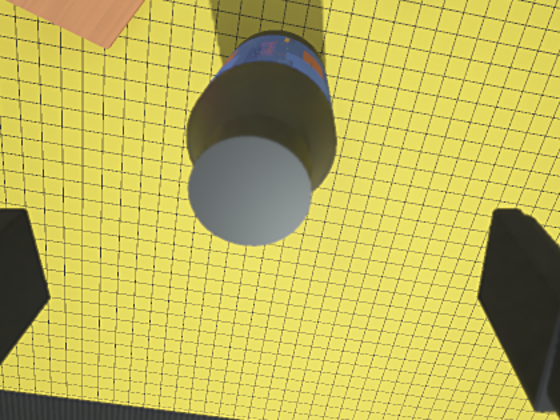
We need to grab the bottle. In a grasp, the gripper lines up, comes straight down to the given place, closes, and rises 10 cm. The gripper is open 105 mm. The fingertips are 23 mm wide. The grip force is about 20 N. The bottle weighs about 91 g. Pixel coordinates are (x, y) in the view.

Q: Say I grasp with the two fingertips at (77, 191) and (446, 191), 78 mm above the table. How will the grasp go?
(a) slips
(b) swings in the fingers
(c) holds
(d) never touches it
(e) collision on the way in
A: c
